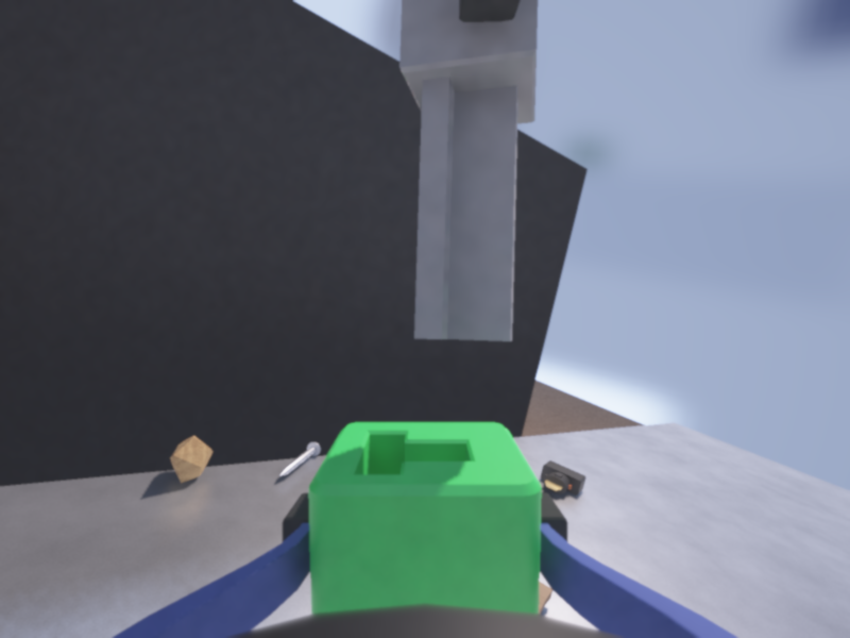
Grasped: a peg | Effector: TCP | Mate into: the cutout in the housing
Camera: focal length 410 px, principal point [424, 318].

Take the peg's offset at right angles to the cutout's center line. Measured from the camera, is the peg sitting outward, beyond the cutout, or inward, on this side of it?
Outward

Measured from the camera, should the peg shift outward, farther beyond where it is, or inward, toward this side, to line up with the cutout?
Inward

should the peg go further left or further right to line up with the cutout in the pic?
further left

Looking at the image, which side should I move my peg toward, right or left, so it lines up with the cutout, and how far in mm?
Left, 15 mm

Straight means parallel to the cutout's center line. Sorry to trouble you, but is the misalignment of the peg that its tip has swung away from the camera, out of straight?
No

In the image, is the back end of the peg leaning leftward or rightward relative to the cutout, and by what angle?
Rightward, 1.5°

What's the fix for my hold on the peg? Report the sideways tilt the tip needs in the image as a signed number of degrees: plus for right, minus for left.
1.5°
